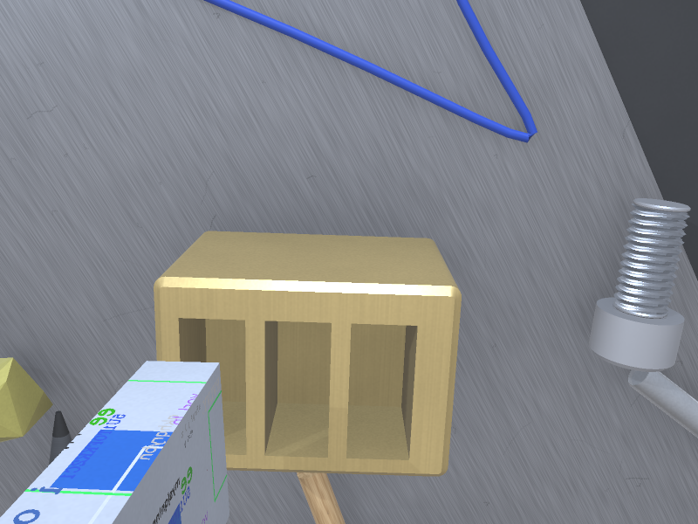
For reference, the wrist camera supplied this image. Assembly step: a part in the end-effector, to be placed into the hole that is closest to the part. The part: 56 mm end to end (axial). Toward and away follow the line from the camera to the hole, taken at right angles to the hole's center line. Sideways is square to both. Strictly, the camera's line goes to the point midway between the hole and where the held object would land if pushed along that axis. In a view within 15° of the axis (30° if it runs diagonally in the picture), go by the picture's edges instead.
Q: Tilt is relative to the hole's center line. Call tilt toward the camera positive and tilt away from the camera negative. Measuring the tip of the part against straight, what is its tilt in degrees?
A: +2°

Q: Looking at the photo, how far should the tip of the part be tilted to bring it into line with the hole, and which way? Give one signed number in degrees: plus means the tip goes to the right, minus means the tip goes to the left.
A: -4°

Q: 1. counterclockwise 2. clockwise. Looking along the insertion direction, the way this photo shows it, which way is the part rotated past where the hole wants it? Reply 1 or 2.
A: 1

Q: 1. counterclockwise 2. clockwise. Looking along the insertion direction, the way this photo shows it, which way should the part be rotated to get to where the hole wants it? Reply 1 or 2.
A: 2

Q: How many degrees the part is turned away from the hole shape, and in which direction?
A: 2° counterclockwise
